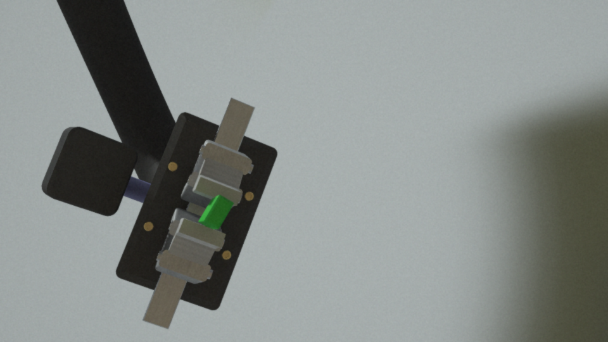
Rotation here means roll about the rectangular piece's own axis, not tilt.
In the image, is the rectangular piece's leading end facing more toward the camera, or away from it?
Toward

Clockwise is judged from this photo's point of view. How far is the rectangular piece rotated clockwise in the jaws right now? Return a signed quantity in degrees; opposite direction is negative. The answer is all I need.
9

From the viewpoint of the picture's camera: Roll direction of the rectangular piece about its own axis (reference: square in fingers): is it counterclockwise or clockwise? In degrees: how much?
Clockwise, 9°

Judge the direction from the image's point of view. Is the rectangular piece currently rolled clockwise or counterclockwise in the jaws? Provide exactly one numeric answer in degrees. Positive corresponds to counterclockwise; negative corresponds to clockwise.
-9
